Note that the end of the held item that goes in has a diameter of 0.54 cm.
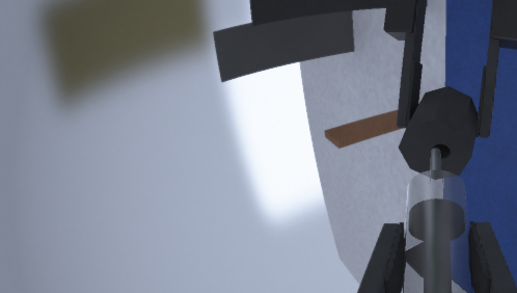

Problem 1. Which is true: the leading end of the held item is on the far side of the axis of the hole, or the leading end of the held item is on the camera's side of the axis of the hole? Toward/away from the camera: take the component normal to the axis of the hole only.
Camera's side

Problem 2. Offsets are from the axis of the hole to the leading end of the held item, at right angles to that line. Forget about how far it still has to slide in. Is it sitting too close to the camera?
Yes

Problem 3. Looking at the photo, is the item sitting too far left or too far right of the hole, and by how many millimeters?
Too far left, 2 mm

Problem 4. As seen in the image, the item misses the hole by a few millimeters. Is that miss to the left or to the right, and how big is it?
To the left, 2 mm

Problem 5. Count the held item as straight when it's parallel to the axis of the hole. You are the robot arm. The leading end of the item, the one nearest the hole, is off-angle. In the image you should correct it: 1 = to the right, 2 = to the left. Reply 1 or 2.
1

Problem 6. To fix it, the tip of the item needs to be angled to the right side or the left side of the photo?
It needs to be angled to the right side.

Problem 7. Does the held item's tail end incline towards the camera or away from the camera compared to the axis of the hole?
Away

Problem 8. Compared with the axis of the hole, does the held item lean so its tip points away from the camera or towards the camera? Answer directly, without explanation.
Towards

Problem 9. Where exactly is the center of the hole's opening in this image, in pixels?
x=441, y=151

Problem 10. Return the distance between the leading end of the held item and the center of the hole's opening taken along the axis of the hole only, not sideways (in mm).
7 mm

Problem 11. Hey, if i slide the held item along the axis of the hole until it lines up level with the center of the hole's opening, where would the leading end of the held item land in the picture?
x=439, y=142

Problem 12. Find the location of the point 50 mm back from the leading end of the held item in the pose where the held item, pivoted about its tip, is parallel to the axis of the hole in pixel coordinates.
x=402, y=245
